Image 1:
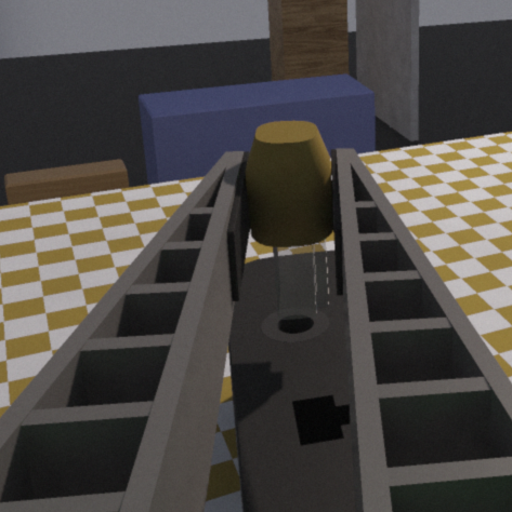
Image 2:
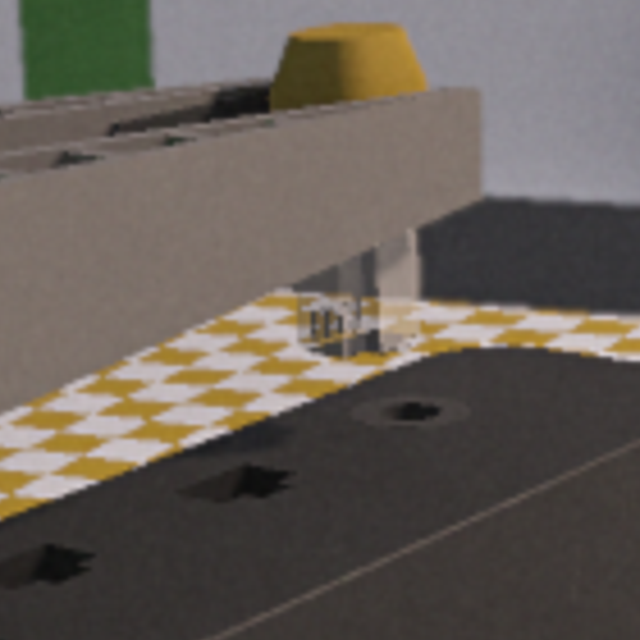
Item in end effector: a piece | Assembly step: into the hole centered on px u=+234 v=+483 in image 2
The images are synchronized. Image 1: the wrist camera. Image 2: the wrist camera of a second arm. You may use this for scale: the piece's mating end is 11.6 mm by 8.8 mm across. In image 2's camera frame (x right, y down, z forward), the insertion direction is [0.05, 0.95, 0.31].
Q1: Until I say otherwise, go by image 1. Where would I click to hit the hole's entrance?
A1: (317, 419)

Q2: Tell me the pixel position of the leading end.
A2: (298, 302)

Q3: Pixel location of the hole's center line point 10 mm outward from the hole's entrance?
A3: (315, 367)

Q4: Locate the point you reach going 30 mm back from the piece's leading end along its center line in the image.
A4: (287, 148)

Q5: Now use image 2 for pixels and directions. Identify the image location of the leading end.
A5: (359, 344)

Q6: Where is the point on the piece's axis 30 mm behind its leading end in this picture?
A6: (346, 59)

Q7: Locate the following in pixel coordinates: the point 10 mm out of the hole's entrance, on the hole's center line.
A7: (230, 388)

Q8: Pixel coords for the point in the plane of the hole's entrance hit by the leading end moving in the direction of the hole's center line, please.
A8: (362, 431)

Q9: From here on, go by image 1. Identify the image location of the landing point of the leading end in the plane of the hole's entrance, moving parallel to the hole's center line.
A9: (300, 347)

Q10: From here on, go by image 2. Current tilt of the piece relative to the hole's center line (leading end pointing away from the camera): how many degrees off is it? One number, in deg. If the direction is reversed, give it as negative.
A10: 0

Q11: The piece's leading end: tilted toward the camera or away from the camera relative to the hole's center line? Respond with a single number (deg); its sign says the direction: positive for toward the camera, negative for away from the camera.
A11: 0

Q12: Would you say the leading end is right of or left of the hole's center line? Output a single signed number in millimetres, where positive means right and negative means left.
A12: 13.4

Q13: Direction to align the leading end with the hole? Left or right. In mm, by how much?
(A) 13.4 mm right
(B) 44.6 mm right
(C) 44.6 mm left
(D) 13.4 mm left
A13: D

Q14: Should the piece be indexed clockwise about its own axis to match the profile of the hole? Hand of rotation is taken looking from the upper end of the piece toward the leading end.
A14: No

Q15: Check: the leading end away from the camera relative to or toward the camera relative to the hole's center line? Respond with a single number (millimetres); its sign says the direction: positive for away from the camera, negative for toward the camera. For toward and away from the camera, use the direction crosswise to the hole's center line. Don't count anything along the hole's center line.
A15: 17.3

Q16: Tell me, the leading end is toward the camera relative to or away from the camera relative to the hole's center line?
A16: Away

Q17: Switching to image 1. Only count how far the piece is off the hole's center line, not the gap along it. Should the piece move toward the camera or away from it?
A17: toward

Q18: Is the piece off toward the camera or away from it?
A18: away
